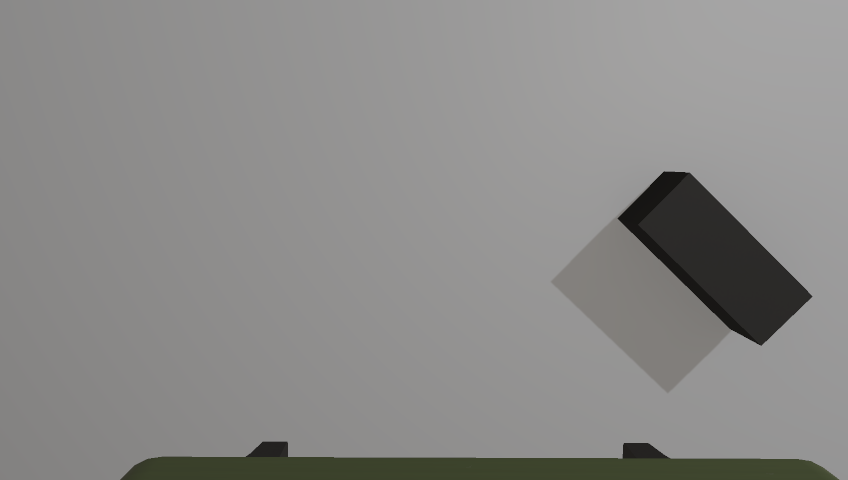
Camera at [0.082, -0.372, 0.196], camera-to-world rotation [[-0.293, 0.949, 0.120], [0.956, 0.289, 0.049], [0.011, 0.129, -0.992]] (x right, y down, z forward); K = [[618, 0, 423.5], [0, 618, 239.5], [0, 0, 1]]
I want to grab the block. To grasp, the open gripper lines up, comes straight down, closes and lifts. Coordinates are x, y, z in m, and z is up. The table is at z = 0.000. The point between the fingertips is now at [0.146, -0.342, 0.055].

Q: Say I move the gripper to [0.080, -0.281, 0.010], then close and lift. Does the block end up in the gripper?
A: Yes.
